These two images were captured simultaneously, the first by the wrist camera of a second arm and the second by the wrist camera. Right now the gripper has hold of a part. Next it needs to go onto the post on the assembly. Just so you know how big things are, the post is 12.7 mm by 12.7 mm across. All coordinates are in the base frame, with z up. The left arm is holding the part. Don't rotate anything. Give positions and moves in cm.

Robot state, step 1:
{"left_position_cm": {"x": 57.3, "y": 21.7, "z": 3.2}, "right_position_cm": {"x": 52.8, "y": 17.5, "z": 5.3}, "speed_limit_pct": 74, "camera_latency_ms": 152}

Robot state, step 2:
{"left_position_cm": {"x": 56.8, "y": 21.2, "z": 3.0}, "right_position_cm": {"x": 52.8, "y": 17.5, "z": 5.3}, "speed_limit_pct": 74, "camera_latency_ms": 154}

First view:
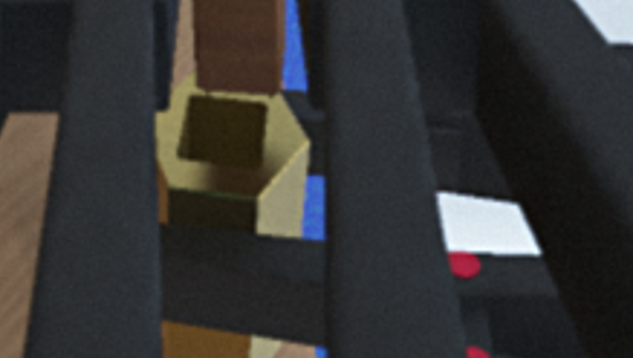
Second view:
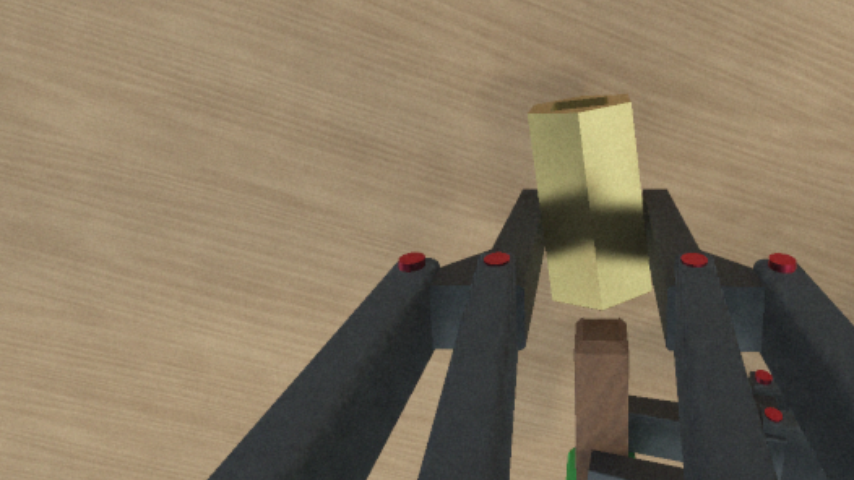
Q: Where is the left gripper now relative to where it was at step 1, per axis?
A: {"x": -0.5, "y": -0.5, "z": -0.2}
